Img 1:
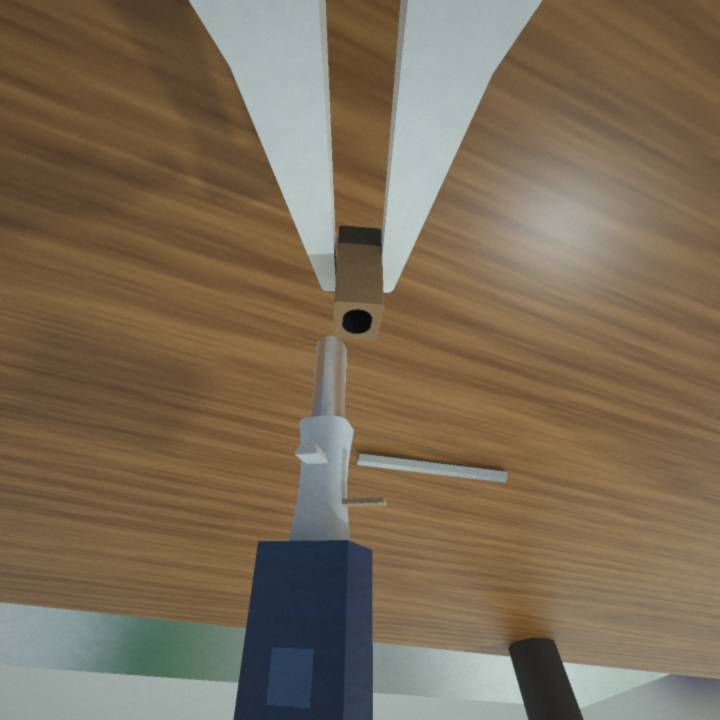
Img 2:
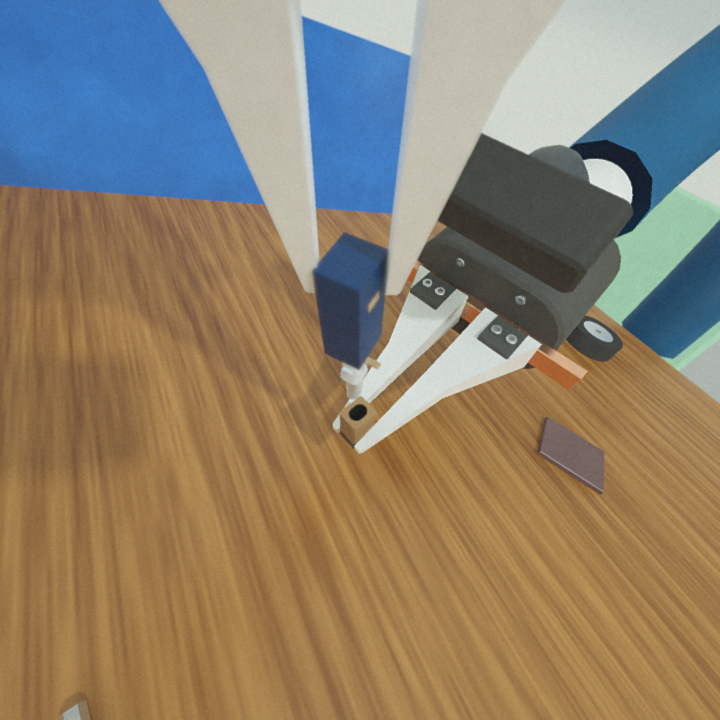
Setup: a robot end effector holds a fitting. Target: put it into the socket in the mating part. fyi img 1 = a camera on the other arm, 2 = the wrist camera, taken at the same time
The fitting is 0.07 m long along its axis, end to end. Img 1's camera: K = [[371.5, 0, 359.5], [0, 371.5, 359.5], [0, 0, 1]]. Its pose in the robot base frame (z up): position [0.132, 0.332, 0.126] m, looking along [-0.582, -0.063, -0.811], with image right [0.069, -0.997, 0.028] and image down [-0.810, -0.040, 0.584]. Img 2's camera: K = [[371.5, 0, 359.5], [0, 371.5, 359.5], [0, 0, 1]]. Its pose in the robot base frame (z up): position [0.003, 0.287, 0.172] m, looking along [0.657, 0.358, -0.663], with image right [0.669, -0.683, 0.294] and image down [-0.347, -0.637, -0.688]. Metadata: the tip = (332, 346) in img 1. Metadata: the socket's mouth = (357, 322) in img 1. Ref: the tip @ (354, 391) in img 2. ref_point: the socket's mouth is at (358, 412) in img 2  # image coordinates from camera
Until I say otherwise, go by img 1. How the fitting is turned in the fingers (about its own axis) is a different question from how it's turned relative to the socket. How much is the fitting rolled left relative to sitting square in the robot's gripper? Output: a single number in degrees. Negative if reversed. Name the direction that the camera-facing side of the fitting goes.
-28.7
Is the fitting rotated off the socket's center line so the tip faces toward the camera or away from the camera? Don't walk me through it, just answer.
Toward
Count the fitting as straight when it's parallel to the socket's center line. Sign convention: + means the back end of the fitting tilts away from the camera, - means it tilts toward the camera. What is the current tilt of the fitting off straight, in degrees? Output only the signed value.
+2.2
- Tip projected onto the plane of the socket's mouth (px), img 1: (334, 313)
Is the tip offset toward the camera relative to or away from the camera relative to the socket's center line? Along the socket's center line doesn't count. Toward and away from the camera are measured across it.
Toward
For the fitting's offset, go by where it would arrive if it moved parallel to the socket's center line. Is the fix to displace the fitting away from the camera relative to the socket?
Yes
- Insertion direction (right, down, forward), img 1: [0.01, -0.83, 0.55]
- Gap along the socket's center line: 8 mm
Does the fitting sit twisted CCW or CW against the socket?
It sits twisted 19.0° CCW.
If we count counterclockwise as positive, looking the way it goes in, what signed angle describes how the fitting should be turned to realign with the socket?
-19.0°
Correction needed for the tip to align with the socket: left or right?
Right
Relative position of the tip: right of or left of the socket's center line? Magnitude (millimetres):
5 mm left
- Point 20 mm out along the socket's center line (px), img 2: (359, 389)
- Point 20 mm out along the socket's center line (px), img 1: (355, 409)
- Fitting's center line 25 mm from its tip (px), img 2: (353, 359)
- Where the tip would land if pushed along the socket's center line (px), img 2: (354, 400)
